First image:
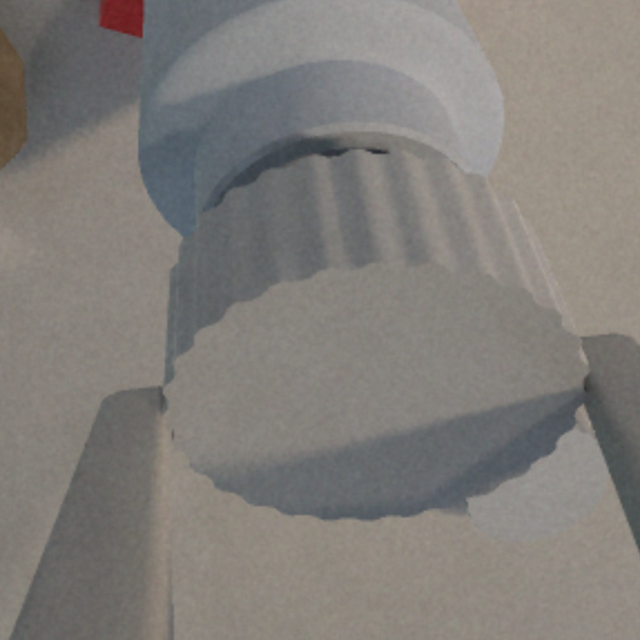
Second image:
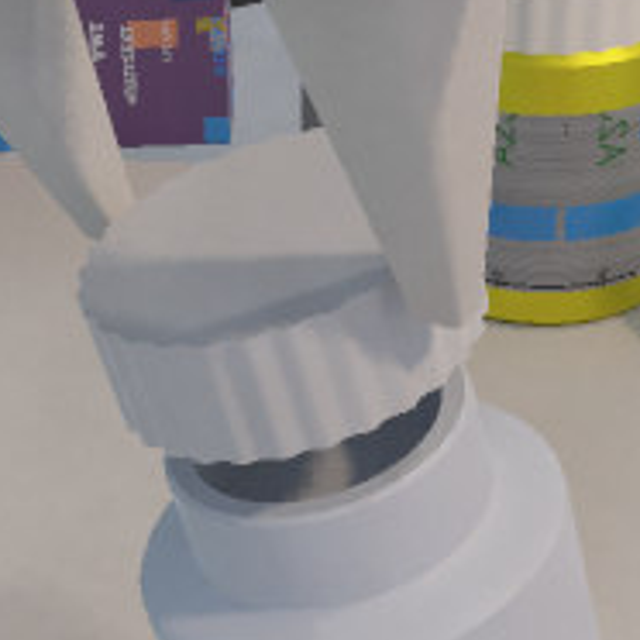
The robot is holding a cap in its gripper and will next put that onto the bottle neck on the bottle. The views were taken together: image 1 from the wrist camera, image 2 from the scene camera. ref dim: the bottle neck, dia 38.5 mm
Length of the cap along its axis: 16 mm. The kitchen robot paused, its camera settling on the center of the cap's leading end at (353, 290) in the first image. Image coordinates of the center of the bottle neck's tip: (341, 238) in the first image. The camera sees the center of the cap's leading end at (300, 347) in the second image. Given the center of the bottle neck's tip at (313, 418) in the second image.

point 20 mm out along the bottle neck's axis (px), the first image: (371, 370)
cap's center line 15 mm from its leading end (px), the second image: (265, 238)
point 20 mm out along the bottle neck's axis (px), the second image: (272, 281)
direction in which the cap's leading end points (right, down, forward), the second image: [0.33, 0.71, 0.62]
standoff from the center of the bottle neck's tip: 10 mm
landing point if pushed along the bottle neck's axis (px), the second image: (319, 411)
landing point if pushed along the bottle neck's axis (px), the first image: (340, 231)
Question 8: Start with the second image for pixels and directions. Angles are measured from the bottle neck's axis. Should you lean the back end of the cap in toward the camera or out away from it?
toward
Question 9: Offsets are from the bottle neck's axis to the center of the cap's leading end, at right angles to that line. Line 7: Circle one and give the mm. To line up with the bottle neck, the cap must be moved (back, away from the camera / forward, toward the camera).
Forward, toward the camera, 1 mm
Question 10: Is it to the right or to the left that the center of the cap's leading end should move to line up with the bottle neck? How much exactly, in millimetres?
left, 1 mm
